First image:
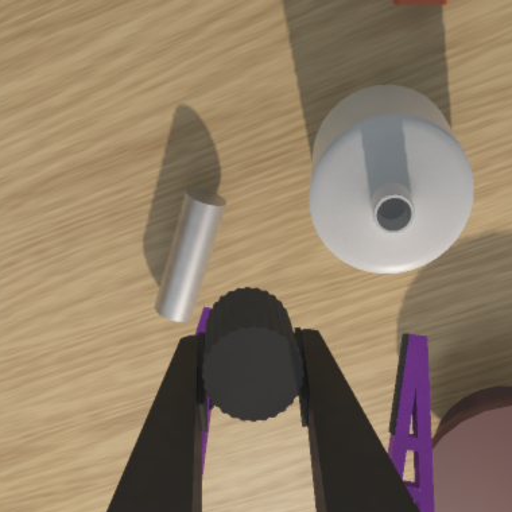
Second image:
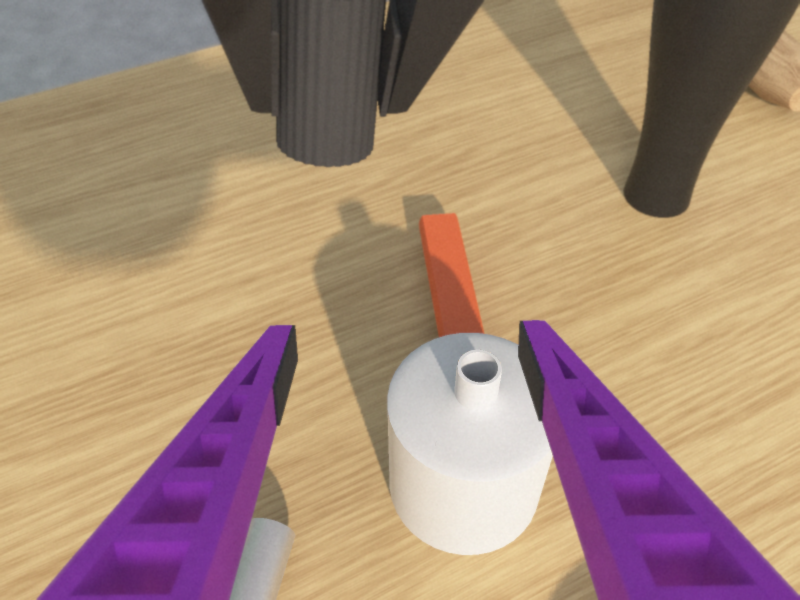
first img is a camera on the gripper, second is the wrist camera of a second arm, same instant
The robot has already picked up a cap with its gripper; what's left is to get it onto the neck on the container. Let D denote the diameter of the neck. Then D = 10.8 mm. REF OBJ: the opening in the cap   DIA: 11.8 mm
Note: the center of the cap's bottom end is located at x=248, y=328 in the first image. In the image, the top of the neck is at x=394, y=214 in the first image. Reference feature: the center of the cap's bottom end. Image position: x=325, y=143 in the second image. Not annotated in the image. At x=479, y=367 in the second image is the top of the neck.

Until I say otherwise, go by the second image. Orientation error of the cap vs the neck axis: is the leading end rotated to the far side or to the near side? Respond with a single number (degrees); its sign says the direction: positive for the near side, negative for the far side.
10
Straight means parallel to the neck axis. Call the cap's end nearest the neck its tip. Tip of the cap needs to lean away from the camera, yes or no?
Yes
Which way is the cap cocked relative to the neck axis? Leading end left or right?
left
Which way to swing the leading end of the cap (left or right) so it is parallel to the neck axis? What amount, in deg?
right, 6°
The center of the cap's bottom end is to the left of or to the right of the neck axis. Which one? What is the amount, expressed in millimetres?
left, 31.0 mm
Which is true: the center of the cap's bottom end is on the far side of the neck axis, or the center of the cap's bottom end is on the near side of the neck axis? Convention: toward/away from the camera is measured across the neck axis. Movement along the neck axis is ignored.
near side
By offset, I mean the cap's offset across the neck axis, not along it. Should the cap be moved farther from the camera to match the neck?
Yes
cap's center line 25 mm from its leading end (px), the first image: x=253, y=373
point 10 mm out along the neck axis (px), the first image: x=396, y=227
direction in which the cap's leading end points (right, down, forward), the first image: [-0.03, -0.35, 0.94]
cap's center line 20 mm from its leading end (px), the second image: x=330, y=21
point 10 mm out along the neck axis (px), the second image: x=482, y=341
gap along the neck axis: 68.9 mm
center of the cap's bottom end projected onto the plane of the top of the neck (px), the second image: x=348, y=380
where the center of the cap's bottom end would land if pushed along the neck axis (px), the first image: x=272, y=214
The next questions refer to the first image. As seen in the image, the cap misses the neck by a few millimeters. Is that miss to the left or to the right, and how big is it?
To the left, 31.4 mm
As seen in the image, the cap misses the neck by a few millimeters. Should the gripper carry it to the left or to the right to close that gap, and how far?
To the right, 31.4 mm
